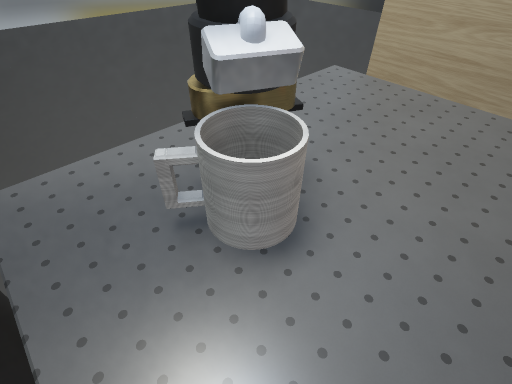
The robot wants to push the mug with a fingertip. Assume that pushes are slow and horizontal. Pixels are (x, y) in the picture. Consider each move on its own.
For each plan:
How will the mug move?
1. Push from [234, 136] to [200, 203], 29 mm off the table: It slides, and turns counterclockwise by about 25° (seen from above).
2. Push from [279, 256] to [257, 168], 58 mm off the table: It slides, and turns counterclockwise by about 15° (seen from above).
